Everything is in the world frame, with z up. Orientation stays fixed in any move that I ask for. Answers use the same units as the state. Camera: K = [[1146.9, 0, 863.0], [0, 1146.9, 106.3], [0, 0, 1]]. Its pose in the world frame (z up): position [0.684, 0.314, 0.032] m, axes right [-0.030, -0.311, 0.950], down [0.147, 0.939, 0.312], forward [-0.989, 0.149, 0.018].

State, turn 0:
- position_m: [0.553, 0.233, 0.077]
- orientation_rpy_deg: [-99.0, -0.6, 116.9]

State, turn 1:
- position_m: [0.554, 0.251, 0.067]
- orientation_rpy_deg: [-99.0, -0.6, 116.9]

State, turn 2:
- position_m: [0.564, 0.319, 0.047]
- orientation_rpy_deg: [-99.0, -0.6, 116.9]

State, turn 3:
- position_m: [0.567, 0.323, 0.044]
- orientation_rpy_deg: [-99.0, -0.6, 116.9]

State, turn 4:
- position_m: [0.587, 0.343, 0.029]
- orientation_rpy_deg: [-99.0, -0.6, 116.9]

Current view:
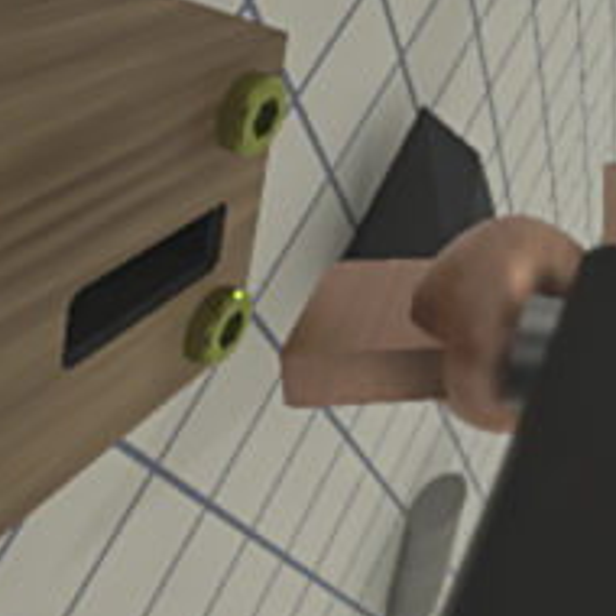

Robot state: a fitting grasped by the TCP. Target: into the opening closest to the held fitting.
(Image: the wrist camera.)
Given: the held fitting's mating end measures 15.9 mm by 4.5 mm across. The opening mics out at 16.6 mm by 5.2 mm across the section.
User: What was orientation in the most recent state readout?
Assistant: [-99.0, -0.6, 116.9]
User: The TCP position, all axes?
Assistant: [0.587, 0.343, 0.029]
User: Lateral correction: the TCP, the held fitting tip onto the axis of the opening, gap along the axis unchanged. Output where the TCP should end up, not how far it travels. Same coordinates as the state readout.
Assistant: [0.587, 0.343, 0.029]
